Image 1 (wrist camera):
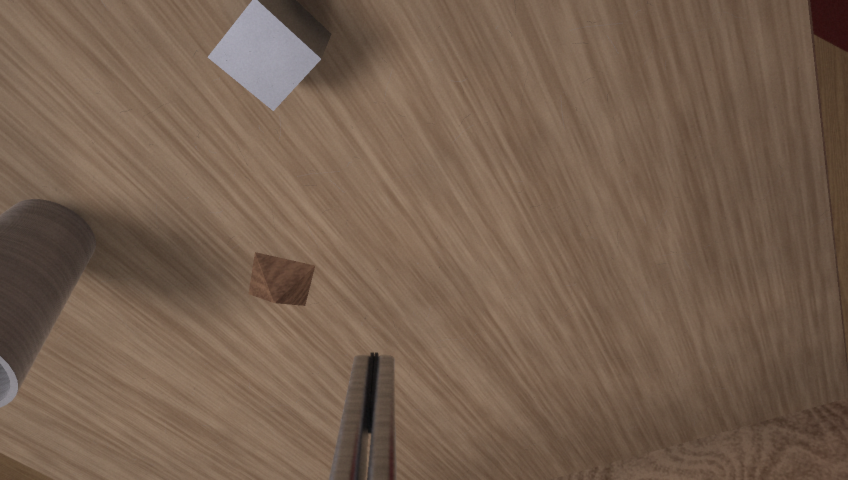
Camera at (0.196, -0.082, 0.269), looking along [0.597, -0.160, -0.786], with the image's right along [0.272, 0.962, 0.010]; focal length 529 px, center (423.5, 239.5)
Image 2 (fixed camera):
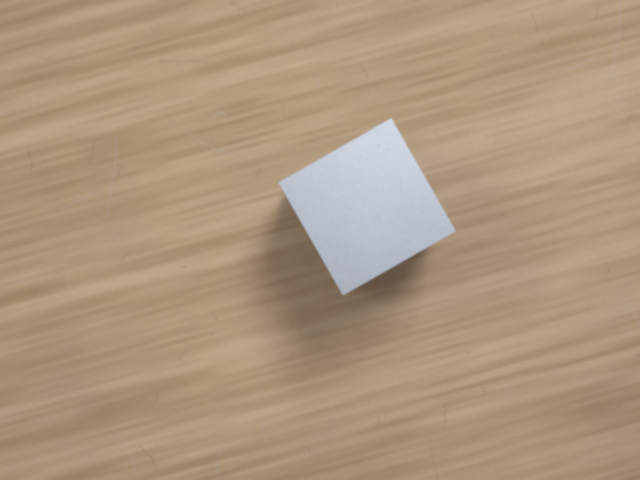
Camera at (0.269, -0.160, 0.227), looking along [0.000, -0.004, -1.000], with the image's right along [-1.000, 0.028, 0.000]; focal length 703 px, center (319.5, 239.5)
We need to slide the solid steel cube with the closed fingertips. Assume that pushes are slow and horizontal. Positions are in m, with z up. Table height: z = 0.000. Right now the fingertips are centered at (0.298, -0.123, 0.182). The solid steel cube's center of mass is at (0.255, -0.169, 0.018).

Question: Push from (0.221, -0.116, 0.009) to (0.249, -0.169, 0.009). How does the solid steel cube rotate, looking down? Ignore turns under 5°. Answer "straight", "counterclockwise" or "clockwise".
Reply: counterclockwise
